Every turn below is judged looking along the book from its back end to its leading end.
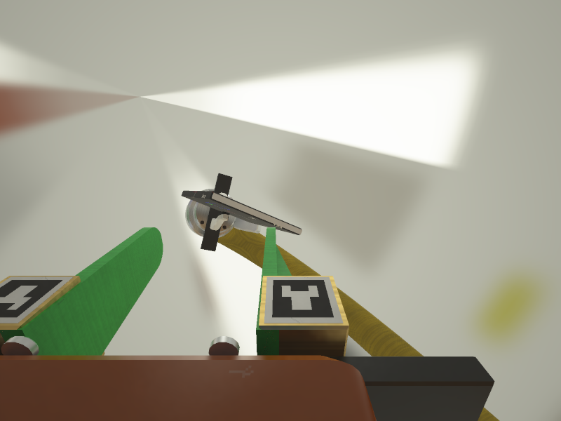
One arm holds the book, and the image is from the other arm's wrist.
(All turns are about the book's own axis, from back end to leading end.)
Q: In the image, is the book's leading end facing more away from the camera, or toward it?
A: toward

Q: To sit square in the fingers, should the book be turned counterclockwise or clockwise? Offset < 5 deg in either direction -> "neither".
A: clockwise

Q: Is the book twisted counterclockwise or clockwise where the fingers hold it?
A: counterclockwise
